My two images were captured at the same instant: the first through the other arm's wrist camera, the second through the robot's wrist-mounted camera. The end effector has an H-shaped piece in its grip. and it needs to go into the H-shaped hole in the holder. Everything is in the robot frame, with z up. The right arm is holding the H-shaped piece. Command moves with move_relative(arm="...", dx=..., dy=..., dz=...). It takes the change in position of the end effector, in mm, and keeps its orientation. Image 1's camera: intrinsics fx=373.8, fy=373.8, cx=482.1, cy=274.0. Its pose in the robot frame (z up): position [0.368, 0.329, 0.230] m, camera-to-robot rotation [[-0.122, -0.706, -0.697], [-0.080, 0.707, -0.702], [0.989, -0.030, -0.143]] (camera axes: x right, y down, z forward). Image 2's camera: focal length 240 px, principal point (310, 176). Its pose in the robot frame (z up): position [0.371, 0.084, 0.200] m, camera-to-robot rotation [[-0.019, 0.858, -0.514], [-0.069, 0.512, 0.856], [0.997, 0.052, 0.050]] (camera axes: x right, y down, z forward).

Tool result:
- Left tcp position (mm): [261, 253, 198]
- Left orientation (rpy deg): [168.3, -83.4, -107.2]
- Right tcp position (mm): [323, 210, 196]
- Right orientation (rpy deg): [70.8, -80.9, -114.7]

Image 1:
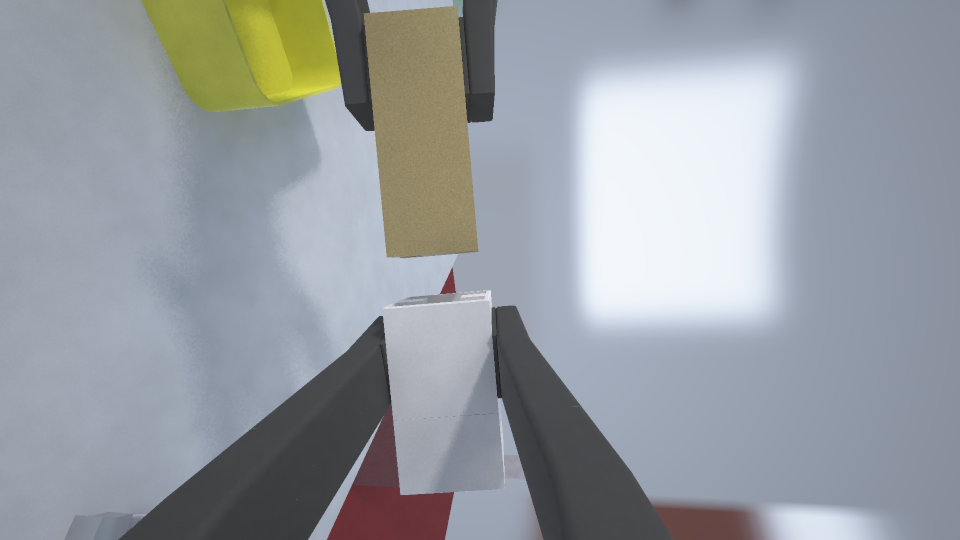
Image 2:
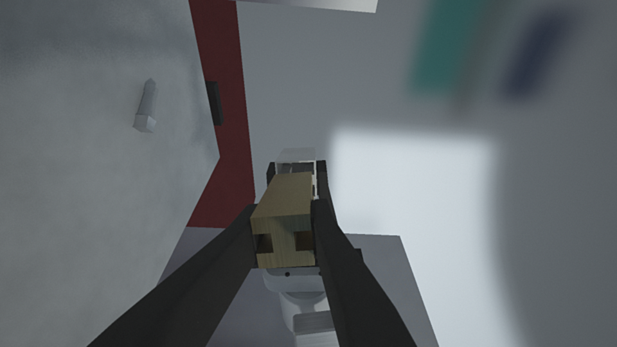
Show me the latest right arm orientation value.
[70.8, -80.9, -114.7]
